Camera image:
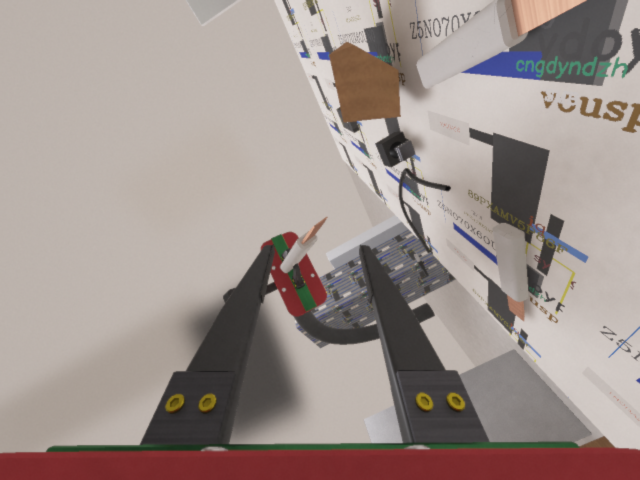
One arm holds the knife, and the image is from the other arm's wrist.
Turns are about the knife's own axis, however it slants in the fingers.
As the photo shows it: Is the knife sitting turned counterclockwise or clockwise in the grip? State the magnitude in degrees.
Counterclockwise, 15°
